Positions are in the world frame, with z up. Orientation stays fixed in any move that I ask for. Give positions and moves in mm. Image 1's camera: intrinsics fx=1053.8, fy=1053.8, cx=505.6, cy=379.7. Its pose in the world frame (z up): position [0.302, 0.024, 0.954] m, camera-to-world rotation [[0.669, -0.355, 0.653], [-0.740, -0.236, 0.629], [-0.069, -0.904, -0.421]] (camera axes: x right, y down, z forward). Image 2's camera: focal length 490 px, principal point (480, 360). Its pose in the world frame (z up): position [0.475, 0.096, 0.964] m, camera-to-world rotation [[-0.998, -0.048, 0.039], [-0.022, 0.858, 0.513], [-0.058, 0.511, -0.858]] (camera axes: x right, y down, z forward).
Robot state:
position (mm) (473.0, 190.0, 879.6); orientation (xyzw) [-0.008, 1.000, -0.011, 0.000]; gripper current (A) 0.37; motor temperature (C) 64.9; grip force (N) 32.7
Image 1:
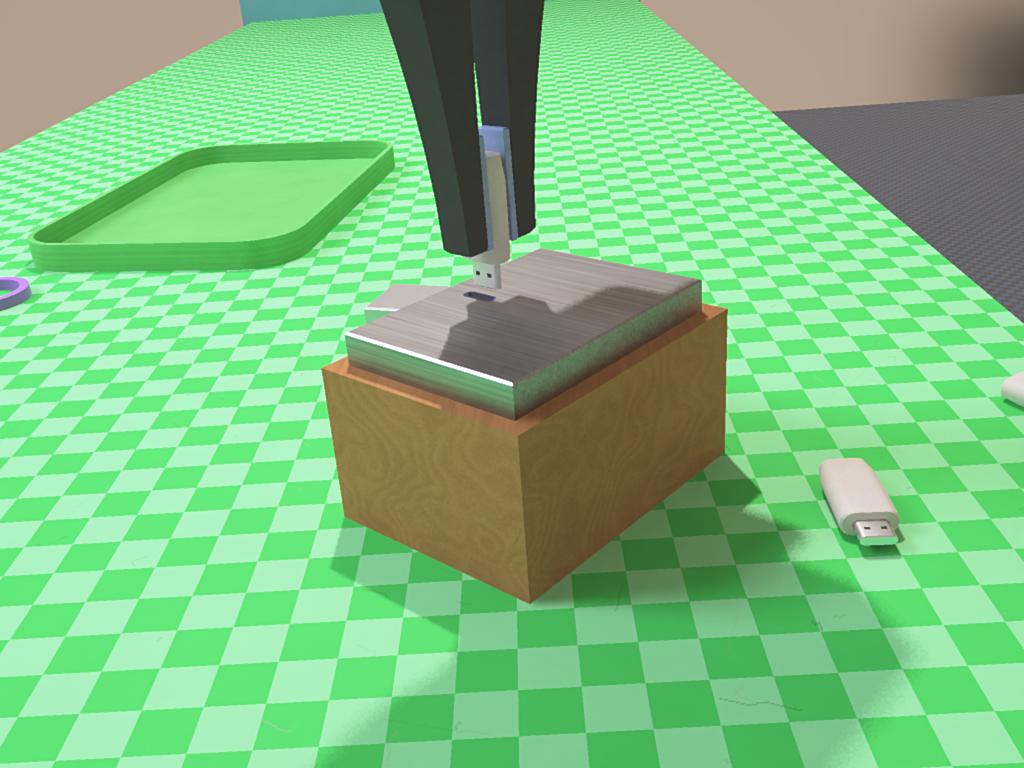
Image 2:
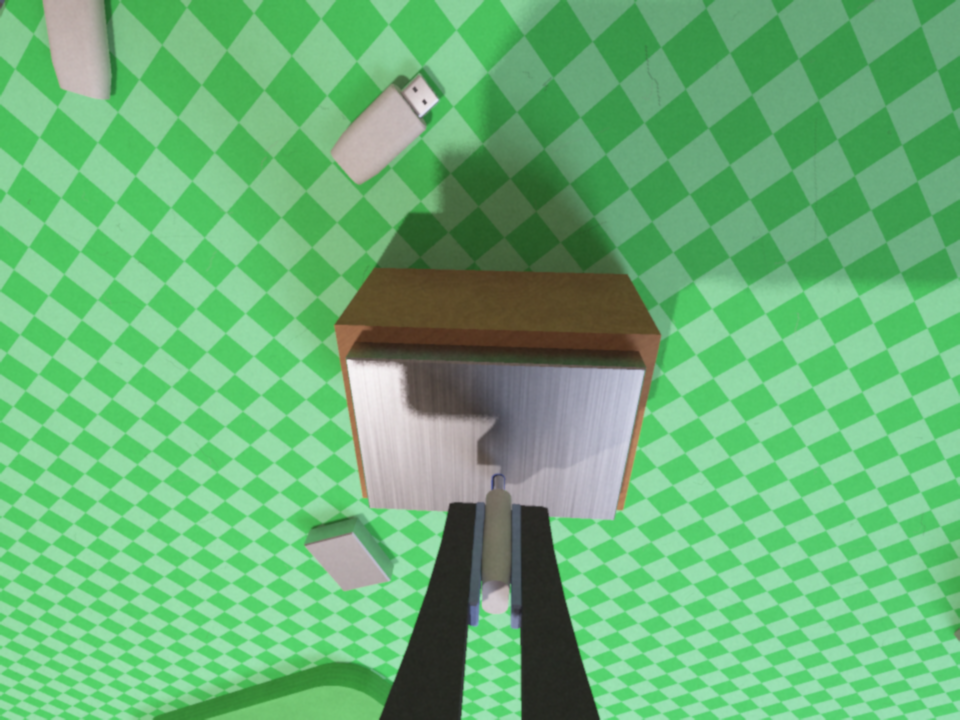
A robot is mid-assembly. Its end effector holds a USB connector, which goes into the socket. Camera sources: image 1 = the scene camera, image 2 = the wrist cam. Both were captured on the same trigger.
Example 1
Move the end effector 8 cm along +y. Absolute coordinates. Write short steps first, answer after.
Now at (473.0, 190.0, 879.6)
Move by (0.0, 80.0, 0.0)
x: 473.0 + 0.0 = 473.0
y: 190.0 + 80.0 = 270.0
z: 879.6 + 0.0 = 879.6
Answer: (473.0, 270.0, 879.6)

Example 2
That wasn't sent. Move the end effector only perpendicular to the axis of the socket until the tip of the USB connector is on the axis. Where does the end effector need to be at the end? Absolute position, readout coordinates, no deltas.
(473.2, 193.5, 879.6)
